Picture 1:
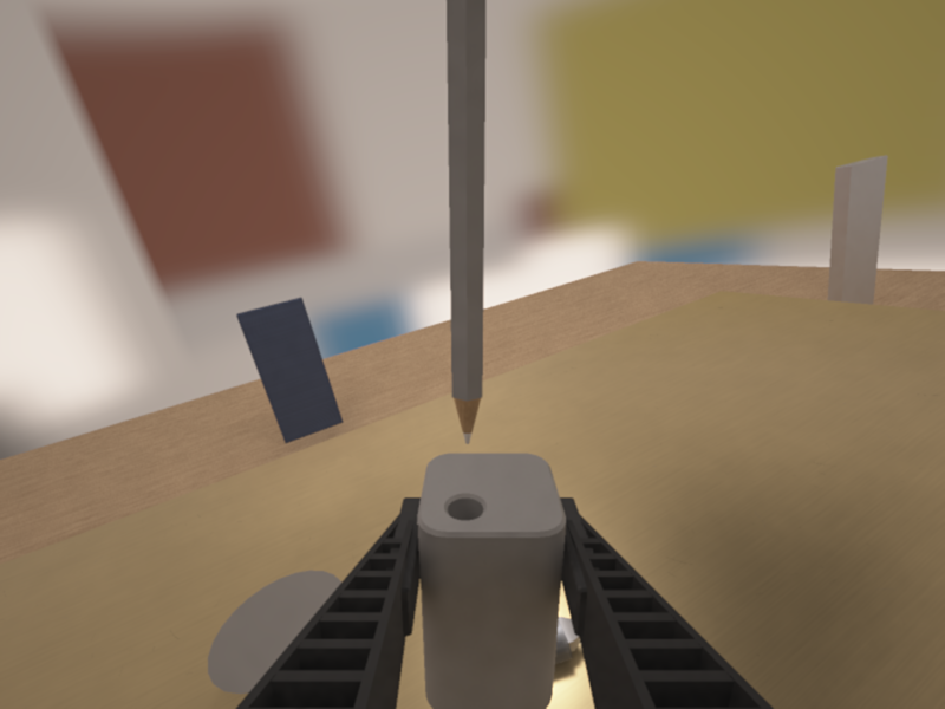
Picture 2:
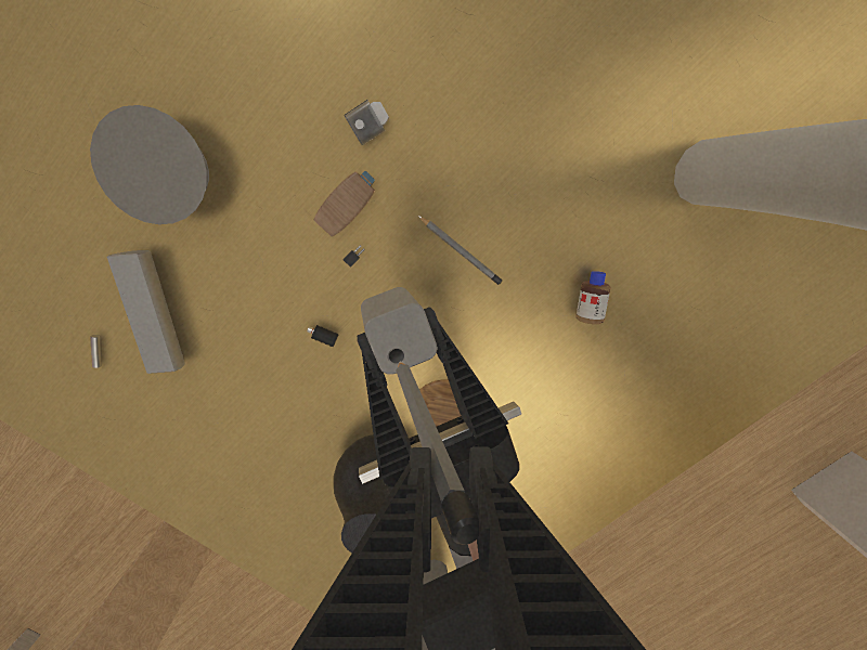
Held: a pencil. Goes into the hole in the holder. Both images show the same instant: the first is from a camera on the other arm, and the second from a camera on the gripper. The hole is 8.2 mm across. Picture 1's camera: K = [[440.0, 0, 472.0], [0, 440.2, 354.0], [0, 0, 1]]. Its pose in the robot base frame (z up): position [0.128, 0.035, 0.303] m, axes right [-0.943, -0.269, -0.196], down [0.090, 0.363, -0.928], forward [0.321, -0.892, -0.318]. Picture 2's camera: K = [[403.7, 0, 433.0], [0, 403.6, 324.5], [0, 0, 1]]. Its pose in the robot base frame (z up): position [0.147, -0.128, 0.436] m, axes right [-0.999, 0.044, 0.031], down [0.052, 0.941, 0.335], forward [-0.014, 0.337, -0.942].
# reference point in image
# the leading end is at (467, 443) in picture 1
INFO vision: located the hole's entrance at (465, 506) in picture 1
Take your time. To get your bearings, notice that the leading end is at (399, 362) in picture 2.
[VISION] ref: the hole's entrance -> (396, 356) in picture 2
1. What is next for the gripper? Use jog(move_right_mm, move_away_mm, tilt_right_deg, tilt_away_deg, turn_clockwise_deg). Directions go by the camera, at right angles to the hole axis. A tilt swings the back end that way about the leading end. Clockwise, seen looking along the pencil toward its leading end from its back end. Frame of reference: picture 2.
jog(-0.5, 2.1, 0, 0, 0)
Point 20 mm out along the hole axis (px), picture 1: (464, 426)
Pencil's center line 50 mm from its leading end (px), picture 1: (466, 204)
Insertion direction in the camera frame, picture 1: [0.00, 0.95, 0.31]
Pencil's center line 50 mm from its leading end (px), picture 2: (417, 407)
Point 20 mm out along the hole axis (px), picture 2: (401, 370)
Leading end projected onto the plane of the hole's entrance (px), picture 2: (396, 352)
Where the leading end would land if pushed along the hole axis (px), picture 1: (467, 500)
